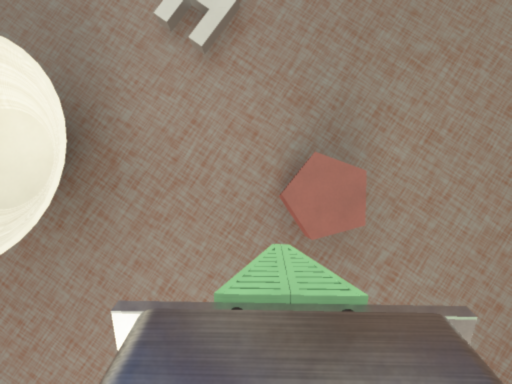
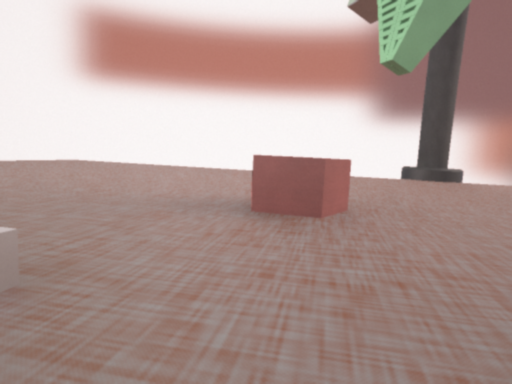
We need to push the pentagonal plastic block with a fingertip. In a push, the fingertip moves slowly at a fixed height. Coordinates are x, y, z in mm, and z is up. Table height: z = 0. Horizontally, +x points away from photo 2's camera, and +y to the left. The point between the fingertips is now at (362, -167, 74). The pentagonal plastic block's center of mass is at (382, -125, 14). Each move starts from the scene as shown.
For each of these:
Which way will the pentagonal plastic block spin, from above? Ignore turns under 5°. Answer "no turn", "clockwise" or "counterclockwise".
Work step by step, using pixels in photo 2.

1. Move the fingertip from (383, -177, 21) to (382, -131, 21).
Center of mass: (295, 182)
Path: (389, 175) to (307, 171)
The line of the push goes through the center of mass.
That leaves almost no lever to turn it.
Answer: no turn

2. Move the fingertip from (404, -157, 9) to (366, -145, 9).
Center of mass: (295, 182)
Path: (342, 191) to (338, 198)
Looking along the push, its line passes 25 mm left of the center of mass.
Pushing on the left turns it clockwise.
Answer: clockwise
